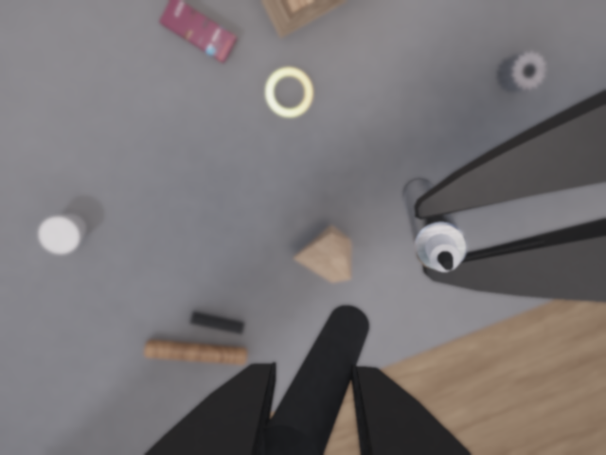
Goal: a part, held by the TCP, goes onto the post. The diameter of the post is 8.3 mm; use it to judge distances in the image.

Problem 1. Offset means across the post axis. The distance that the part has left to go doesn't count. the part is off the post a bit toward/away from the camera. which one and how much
away, 13.2 mm
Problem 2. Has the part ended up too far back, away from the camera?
Yes
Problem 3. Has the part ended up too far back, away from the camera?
Yes
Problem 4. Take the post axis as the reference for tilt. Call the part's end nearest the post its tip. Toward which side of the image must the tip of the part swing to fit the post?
Left
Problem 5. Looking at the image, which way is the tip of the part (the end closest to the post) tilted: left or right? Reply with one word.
right
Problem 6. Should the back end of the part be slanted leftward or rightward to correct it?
It should be slanted rightward.
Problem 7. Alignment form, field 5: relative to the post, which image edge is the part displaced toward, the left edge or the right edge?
Left edge
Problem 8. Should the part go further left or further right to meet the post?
right
